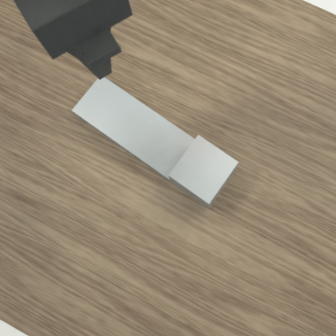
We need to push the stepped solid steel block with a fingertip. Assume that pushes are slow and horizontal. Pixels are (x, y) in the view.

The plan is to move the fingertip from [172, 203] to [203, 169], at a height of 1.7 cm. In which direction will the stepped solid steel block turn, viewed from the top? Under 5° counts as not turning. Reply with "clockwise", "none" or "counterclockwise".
counterclockwise
